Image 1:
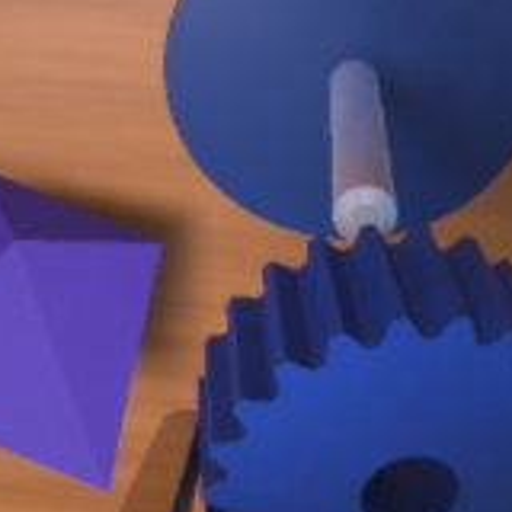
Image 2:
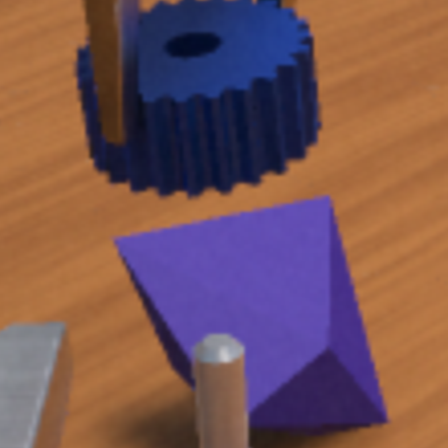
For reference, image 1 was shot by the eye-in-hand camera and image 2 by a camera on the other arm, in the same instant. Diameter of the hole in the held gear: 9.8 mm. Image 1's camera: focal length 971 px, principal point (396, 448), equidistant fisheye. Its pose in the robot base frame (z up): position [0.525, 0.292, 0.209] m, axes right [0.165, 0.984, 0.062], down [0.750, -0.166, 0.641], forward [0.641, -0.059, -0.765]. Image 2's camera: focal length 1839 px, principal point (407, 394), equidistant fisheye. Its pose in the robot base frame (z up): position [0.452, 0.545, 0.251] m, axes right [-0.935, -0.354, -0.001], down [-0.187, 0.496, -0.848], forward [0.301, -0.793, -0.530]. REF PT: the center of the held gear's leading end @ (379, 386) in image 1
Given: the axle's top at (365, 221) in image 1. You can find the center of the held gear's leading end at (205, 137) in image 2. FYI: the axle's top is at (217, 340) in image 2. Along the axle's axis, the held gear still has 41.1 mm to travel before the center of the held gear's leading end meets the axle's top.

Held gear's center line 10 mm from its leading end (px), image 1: (395, 442)
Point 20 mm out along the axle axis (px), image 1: (371, 290)
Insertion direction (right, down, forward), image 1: [-0.06, -0.64, 0.77]
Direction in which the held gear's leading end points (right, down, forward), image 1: [-0.17, -0.63, 0.76]
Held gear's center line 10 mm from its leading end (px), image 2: (198, 87)
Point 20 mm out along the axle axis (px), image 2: (211, 244)
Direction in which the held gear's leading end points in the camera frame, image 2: [0.06, 0.79, 0.61]
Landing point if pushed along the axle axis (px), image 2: (217, 341)
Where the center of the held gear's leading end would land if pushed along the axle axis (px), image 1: (366, 221)
